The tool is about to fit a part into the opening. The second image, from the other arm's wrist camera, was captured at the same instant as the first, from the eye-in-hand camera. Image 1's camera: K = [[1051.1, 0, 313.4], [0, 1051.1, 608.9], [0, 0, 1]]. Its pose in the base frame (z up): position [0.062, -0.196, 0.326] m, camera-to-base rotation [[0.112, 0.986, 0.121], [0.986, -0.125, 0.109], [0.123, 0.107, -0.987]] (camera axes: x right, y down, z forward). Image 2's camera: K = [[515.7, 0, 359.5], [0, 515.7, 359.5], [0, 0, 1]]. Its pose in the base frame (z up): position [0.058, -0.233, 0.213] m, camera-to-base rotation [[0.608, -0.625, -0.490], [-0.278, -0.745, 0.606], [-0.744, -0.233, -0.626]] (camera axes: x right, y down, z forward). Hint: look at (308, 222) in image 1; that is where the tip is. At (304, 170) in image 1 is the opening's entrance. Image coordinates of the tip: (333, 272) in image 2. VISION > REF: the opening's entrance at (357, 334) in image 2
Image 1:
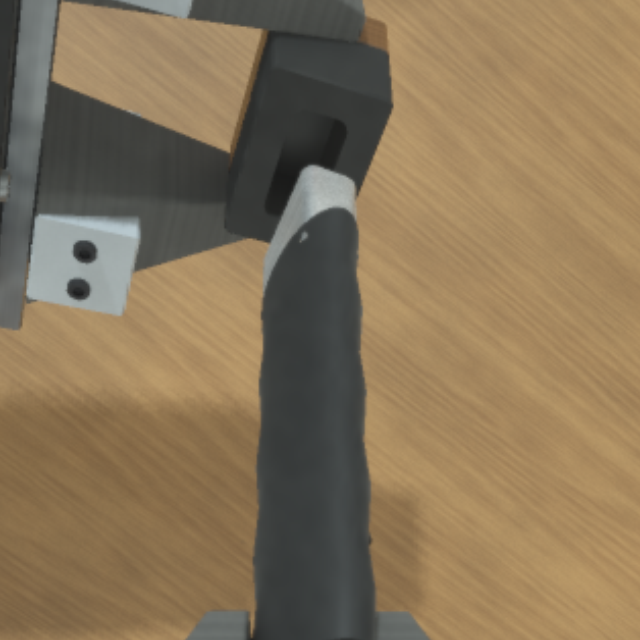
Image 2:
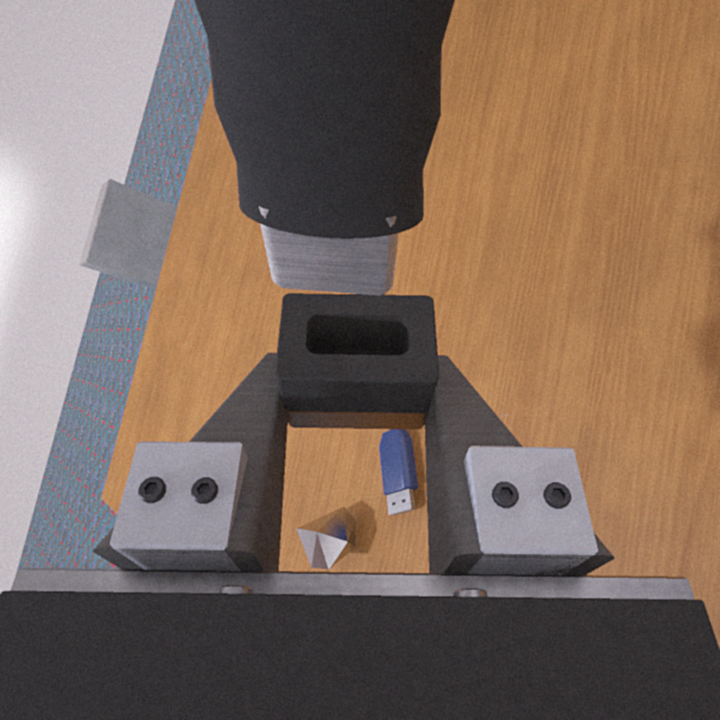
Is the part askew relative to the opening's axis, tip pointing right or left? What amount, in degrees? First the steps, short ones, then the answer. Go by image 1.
Tip at (308, 222)
50 mm back along its center line: (309, 481)
If it were straight, that would be at (306, 479)
The difference has a component of 2.4 px right
At about 8.4 px/mm, that's 2.4 / 8.4 = 0.3 mm
Its tail end leans asin(0.3 / 50) = 0° that way
=> 0°
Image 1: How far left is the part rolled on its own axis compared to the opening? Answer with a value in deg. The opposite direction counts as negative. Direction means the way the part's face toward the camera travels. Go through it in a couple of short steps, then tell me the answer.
Across its tip, its midline runs from (283, 214) to (332, 231)
Matched to the opening, that would run from (282, 215) to (333, 229)
So it's rolled about 4° right
=> -4
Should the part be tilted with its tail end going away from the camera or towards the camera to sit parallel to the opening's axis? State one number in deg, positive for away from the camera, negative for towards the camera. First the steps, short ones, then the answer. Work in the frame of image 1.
Tip at (308, 222)
50 mm back along its center line: (309, 481)
If it were straight, that would be at (306, 479)
The difference has a component of 1.5 px away from the camera
At about 5.64 px/mm, that's 1.5 / 5.64 = 0.3 mm
Its tail end leans asin(0.3 / 50) = 0° that way
=> 0
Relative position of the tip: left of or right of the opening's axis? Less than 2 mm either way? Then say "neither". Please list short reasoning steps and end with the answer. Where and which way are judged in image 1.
Tip at (308, 222), opening at (304, 170)
Gap along the axis ≈ 19.0 mm
Pushed straight in, it lands at (308, 148)
Its miss has a component of 3.8 px right
Scale that way ≈ 6.33 px/mm
Offset = 3.8 / 6.33 = 0.6 mm
=> neither
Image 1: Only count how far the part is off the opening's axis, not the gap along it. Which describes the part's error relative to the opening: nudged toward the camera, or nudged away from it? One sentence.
It's nudged toward the camera.
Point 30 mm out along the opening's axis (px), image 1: (303, 292)
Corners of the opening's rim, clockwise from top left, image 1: (295, 106), (351, 123), (312, 228), (260, 214)
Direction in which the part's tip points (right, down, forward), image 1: [-0.01, -0.82, 0.57]
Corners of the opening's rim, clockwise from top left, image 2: (307, 314), (408, 315), (410, 355), (304, 354)
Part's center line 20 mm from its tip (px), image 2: (329, 167)
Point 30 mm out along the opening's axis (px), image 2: (359, 218)
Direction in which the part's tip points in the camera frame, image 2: [-0.02, 0.50, 0.87]
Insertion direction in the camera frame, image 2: [-0.01, 0.49, 0.87]
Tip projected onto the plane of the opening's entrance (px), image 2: (337, 336)
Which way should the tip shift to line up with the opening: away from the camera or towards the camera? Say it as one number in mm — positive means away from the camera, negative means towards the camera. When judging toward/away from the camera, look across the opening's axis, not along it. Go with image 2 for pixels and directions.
+0.4
